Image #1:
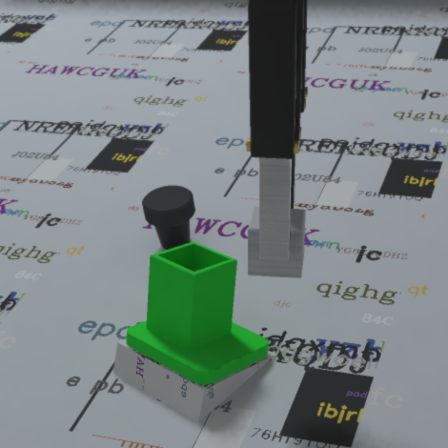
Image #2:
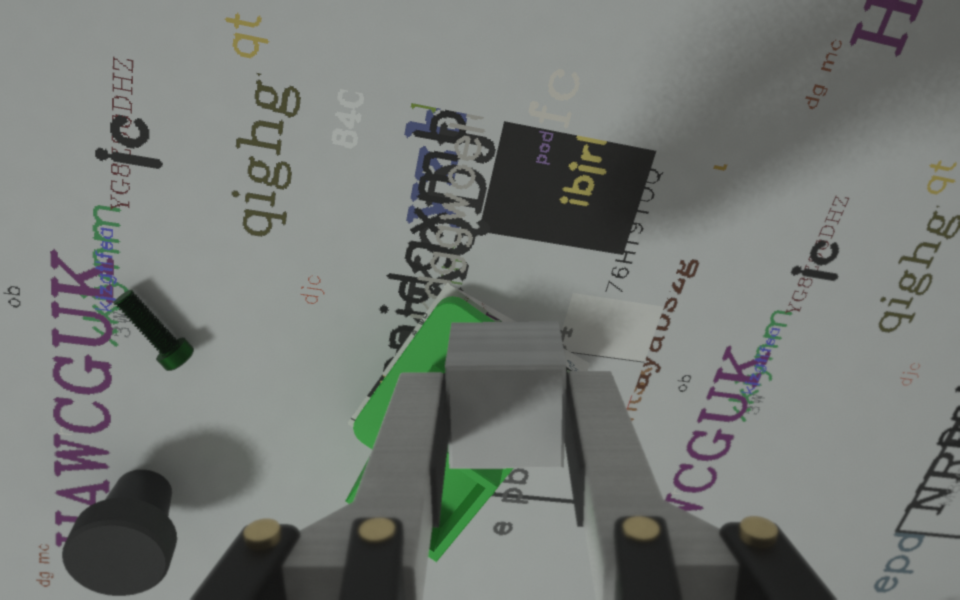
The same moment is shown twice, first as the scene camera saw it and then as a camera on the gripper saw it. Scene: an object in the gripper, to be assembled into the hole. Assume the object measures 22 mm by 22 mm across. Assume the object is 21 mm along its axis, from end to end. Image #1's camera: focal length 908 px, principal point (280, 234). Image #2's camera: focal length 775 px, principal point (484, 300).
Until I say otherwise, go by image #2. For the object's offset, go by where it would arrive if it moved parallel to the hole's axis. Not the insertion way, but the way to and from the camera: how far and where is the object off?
42.5 mm too close to the camera
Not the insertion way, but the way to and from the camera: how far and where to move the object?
42.5 mm farther from the camera
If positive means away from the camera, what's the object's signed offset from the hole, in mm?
-42.5 mm
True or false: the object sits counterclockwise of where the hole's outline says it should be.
True.
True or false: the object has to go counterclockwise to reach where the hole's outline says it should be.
False.
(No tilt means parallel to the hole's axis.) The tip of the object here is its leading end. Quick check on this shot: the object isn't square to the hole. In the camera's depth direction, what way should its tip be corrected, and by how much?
Away from the camera, 2°
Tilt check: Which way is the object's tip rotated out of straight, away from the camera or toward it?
The tip is rotated 2° toward the camera.
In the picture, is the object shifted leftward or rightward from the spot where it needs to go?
It's shifted rightward.
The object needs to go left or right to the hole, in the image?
Left
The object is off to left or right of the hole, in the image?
Right
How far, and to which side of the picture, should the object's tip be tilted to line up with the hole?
7° to the right
